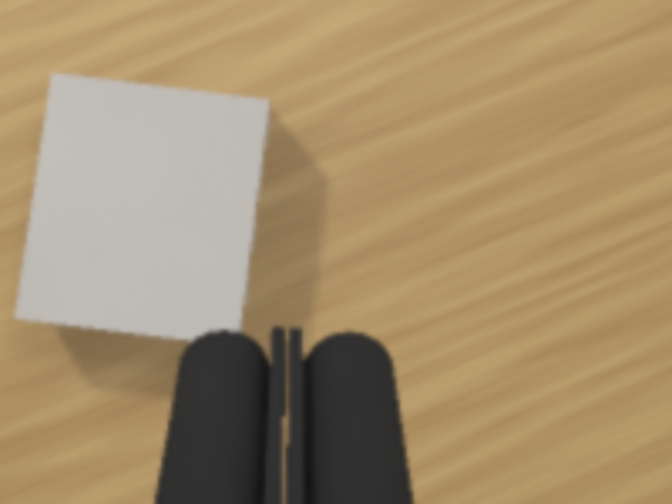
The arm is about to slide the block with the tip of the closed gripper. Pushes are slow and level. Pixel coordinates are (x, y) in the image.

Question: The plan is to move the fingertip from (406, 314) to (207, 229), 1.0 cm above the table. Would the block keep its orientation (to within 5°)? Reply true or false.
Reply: true
